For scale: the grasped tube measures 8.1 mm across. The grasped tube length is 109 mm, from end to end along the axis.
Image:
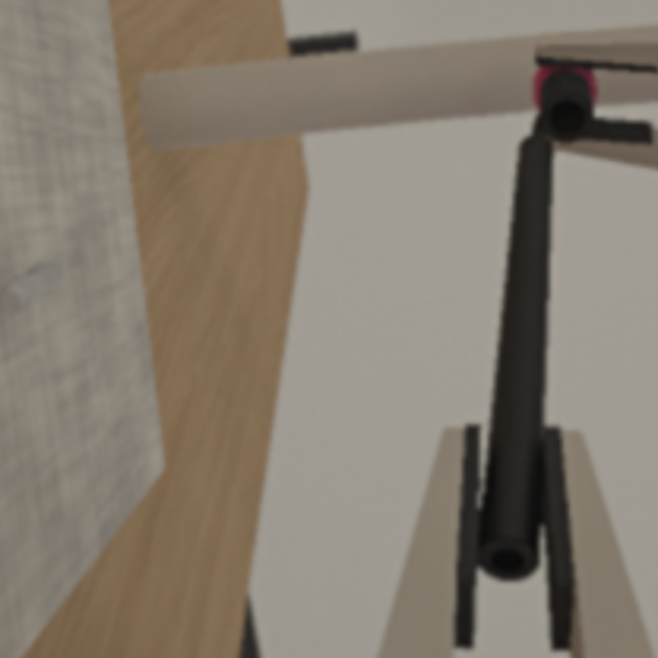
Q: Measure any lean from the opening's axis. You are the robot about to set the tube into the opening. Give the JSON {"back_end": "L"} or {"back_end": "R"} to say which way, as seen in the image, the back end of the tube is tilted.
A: {"back_end": "L"}

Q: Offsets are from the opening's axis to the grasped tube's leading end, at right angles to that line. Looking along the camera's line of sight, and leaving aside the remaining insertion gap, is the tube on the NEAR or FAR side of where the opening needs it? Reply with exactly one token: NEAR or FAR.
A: FAR

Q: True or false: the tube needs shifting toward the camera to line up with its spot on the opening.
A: True

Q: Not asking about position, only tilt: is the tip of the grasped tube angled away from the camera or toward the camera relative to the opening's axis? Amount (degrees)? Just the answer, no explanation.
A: toward, 4°

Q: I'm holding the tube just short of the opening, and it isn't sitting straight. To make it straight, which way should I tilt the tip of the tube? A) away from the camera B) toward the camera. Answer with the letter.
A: A

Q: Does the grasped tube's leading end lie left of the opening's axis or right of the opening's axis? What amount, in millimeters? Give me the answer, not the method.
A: left, 7.2 mm

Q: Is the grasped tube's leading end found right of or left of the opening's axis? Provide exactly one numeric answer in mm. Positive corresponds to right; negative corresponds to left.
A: -7.2

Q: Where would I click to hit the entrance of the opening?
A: [567, 117]

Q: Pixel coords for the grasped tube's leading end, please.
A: [536, 150]

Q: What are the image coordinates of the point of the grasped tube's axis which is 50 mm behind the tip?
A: [527, 282]

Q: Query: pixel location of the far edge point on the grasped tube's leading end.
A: [536, 166]

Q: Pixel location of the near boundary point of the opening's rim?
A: [566, 100]

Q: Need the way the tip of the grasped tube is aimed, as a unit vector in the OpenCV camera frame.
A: [0.07, -0.45, 0.89]

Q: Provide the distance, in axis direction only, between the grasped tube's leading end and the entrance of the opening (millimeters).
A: 10.9 mm

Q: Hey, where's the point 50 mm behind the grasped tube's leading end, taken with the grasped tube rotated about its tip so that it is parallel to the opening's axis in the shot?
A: [536, 263]

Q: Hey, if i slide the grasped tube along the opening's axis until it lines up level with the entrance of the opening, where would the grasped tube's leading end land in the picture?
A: [536, 131]
